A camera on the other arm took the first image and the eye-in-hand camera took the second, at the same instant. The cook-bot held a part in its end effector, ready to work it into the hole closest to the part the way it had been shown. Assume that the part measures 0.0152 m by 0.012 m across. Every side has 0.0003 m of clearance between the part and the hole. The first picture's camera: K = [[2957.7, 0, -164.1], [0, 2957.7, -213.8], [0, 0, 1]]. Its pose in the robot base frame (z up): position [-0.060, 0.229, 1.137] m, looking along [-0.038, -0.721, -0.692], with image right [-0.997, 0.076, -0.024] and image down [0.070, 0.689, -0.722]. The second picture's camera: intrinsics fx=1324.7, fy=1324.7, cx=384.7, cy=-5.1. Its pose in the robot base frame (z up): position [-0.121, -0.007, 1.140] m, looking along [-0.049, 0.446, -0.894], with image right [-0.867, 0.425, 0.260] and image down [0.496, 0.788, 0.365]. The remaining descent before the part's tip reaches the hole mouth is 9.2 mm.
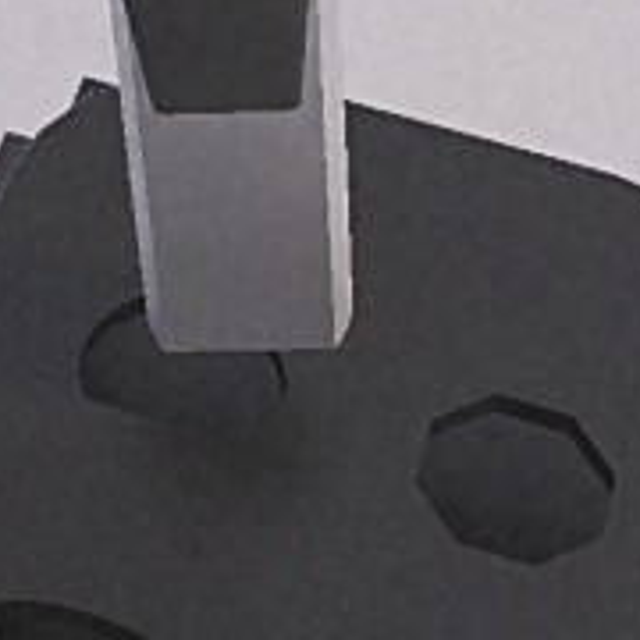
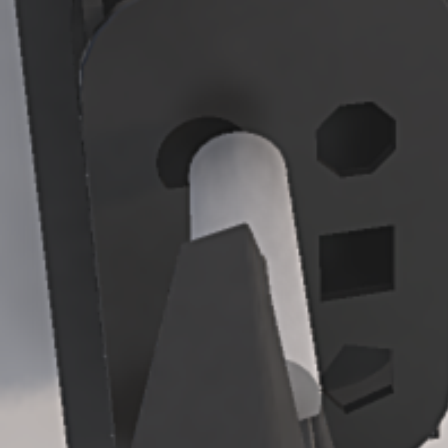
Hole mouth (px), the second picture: (204, 159)
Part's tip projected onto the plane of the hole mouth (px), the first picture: (239, 373)
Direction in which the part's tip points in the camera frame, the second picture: [-0.15, -0.42, 0.90]
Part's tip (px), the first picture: (248, 301)
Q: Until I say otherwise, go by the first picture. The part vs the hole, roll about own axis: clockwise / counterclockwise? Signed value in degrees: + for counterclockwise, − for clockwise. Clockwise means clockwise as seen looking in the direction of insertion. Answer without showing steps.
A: 17
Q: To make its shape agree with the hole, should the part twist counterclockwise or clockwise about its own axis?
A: Clockwise
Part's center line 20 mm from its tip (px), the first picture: (234, 132)
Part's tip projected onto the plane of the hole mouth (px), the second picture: (228, 146)
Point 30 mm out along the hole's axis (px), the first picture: (206, 124)
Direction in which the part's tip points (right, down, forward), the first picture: [0.14, 0.71, 0.69]
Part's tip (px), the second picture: (237, 173)
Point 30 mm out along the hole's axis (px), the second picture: (233, 258)
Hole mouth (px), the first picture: (182, 375)
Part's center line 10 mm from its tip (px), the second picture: (241, 209)
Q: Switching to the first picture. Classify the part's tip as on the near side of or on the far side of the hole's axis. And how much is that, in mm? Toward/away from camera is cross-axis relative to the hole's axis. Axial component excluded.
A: Far side, 0.9 mm
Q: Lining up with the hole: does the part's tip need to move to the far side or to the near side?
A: Near side
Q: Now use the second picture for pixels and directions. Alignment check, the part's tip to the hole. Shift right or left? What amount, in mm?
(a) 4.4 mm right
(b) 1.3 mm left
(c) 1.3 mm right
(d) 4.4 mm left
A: d
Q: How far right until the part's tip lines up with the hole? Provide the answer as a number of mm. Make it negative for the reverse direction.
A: -4.4
